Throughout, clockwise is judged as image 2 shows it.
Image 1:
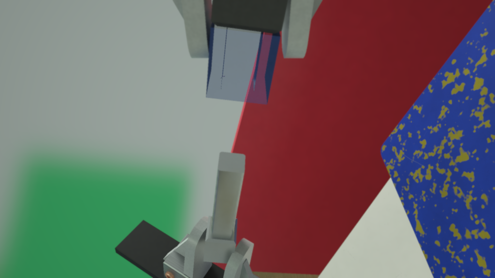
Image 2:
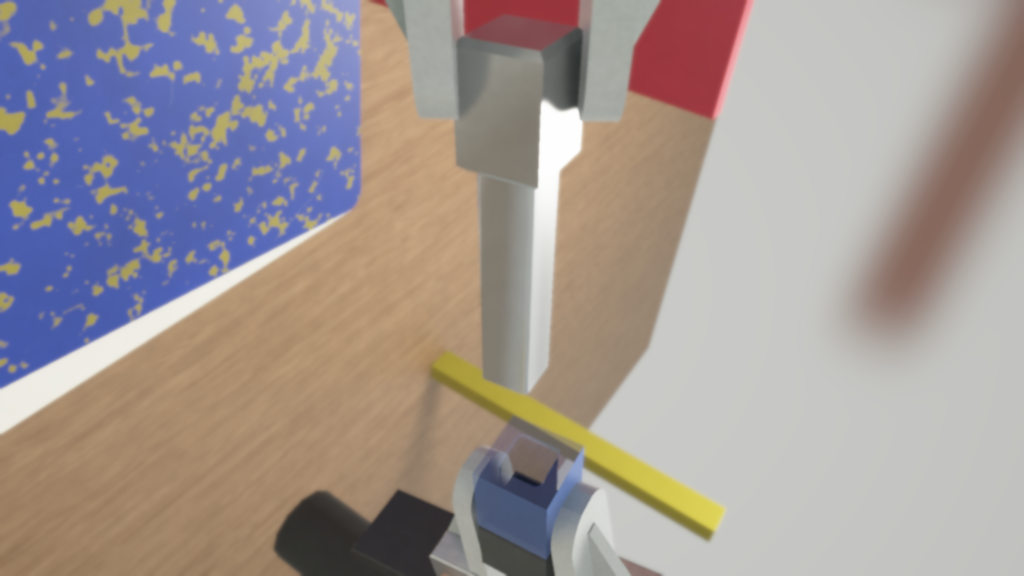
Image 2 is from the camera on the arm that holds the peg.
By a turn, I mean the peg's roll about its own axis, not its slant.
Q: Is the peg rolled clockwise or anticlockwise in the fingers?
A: Clockwise
